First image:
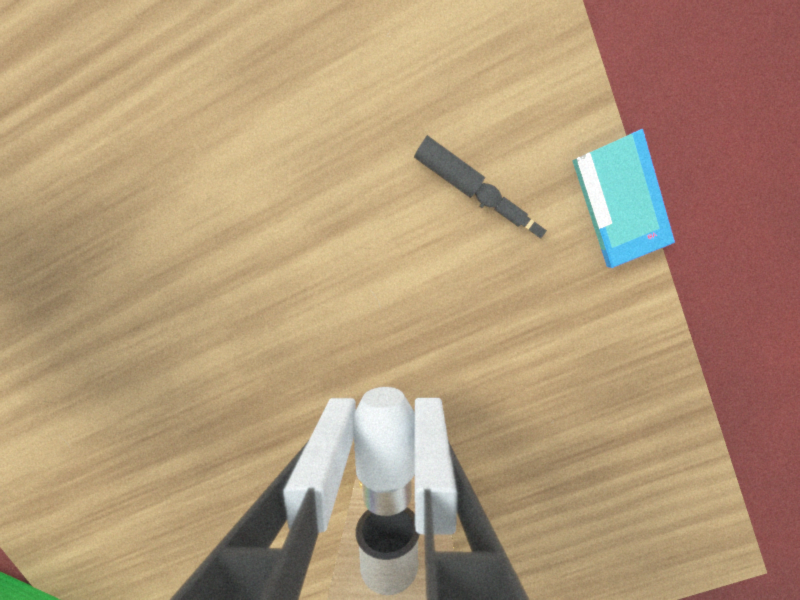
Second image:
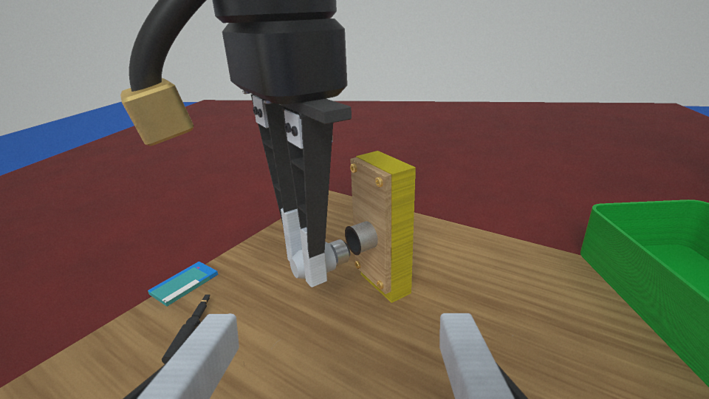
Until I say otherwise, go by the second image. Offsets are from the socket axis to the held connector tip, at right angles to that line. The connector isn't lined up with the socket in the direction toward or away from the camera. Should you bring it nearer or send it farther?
Nearer

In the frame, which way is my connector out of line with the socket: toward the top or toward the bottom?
bottom
